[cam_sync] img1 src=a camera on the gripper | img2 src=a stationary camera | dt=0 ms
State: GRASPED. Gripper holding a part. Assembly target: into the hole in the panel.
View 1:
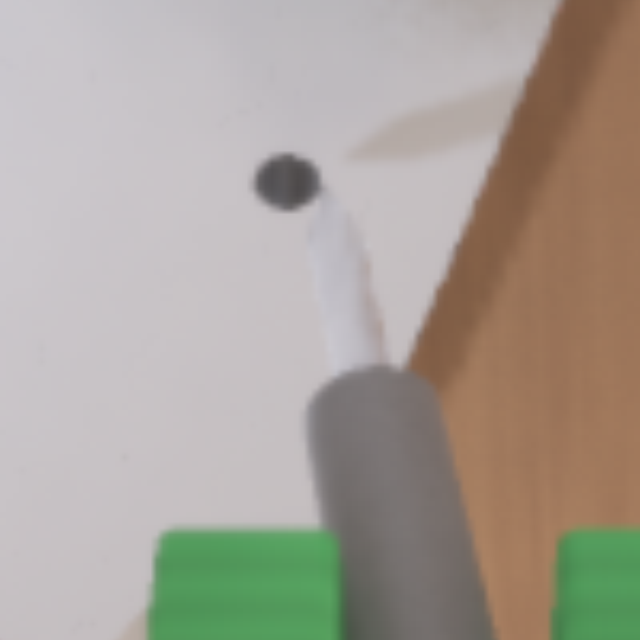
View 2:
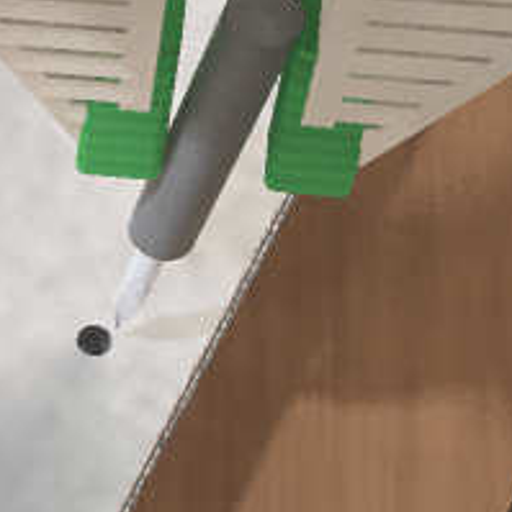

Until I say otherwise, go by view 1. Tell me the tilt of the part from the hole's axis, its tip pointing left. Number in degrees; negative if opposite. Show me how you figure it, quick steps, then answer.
Tip at (324, 188)
30 mm back along its center line: (392, 513)
If it were straight, that would be at (347, 522)
The difference has a component of 44.5 px right
At about 17.76 px/mm, that's 44.5 / 17.76 = 2.5 mm
Its back end leans asin(2.5 / 30) = 5° that way, so its tip points left
=> 5
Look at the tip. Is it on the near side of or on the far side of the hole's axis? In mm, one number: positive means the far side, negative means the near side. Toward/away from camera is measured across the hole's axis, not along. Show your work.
View 1: tip at (324, 188), hole at (287, 182)
View 2: tip at (117, 325), hole at (94, 340)
Let g be the gap along the axis, d the offset away from view 1's camera, and s the offset to the right in view 1
s ≈ 2.4 mm
In view 1 it looks 0.4 mm out along the axis: 0.61 g + 0.8 d - 0.01 s = 0.4
In view 2 it looks 2.6 mm out along the axis: 0.51 g - 0.85 d + 0.12 s = 2.6
Solving: g = 2.4 mm, d = -1.3 mm
=> -1.3
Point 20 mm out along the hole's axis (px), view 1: (297, 389)
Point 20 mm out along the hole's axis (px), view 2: (118, 257)
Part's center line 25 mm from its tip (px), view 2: (168, 218)
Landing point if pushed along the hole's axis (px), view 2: (114, 335)
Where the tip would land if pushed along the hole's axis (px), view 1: (323, 166)
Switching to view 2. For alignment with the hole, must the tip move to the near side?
Yes
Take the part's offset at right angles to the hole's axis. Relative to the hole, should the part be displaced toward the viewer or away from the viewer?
Toward the viewer
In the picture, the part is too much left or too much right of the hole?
Too much right
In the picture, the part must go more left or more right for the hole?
More left
